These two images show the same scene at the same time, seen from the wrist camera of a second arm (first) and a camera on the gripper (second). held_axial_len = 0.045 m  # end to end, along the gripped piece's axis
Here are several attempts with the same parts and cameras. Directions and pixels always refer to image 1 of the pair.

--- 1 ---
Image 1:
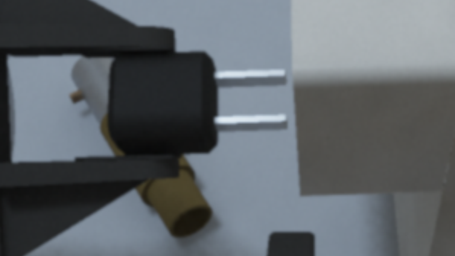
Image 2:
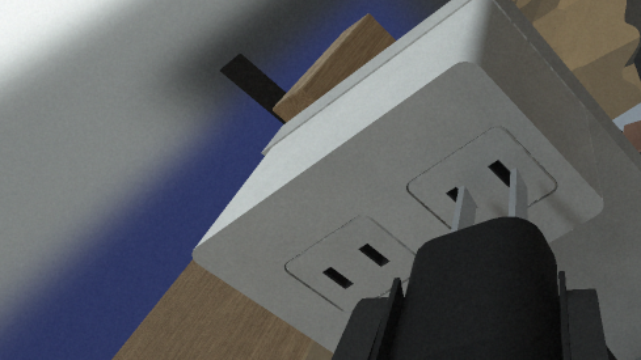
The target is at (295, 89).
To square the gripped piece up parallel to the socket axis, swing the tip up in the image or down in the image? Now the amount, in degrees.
0 degrees
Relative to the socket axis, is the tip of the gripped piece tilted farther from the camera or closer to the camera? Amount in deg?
0 degrees
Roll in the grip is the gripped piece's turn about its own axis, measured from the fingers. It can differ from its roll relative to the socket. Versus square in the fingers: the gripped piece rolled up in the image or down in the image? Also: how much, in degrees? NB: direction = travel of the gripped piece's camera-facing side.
up, 20 degrees
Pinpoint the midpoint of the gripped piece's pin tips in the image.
(286, 99)
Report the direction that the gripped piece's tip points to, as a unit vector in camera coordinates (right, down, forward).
[1.00, -0.03, 0.00]

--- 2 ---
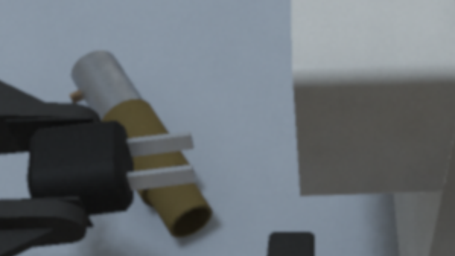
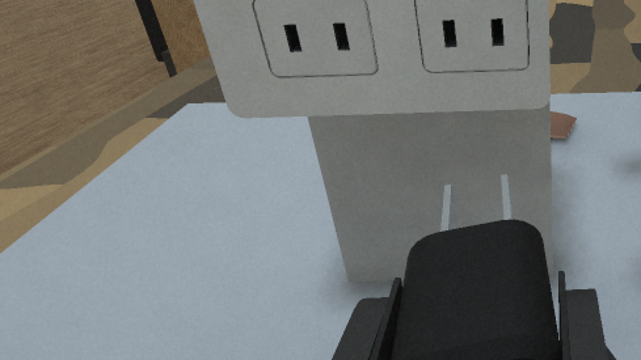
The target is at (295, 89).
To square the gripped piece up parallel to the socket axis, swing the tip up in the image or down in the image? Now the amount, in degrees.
down, 5 degrees
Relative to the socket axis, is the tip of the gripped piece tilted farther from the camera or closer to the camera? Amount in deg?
farther, 4 degrees
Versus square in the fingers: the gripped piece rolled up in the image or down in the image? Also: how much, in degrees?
up, 5 degrees
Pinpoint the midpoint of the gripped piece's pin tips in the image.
(193, 156)
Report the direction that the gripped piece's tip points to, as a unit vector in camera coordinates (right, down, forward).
[0.99, -0.12, 0.06]

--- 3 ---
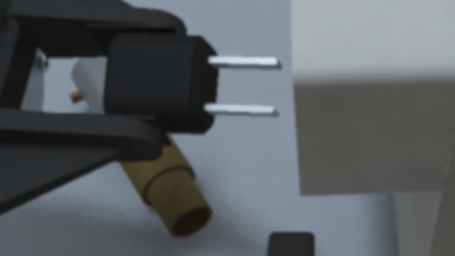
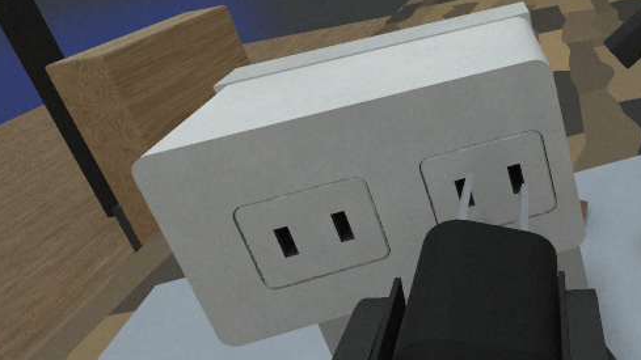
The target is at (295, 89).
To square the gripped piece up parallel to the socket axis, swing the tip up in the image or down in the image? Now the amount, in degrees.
up, 4 degrees
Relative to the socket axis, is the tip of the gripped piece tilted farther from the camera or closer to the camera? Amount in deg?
closer, 10 degrees
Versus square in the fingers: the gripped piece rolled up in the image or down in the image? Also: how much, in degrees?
down, 17 degrees
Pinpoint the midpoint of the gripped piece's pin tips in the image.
(278, 88)
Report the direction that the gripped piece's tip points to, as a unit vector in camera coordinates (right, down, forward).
[0.98, 0.05, -0.17]

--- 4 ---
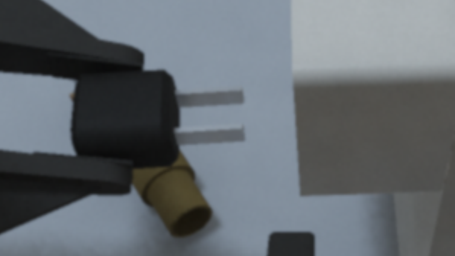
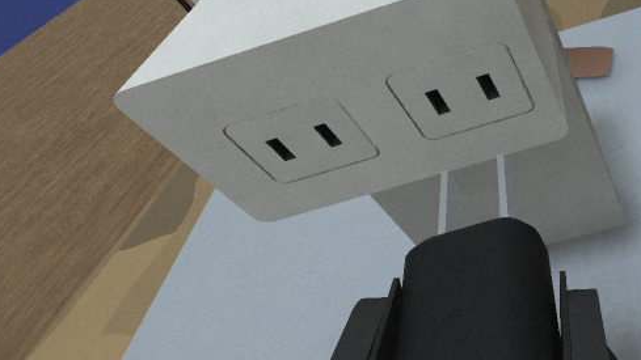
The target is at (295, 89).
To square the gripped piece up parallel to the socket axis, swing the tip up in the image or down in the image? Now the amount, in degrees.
down, 2 degrees
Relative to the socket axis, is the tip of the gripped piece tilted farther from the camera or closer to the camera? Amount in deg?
farther, 1 degree
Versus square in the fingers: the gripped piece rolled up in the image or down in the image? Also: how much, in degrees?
up, 14 degrees
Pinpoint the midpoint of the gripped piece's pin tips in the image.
(244, 113)
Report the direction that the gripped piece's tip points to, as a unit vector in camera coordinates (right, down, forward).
[1.00, -0.06, 0.02]

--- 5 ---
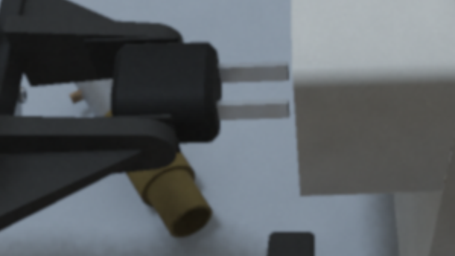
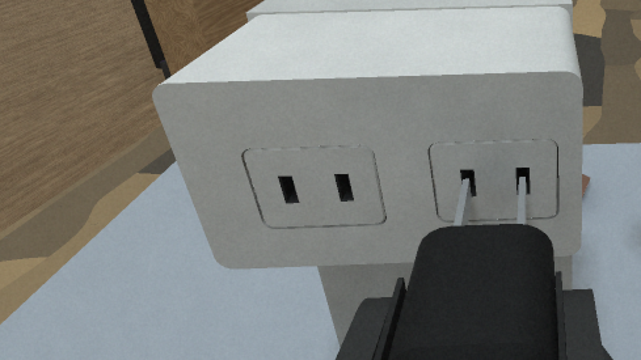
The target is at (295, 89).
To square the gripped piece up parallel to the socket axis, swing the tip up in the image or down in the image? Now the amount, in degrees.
0 degrees
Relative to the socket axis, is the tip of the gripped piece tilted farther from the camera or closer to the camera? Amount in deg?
0 degrees
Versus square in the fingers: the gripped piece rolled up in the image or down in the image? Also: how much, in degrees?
0 degrees
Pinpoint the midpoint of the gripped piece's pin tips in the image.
(289, 89)
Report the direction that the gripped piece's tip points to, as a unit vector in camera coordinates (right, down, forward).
[1.00, -0.03, 0.00]
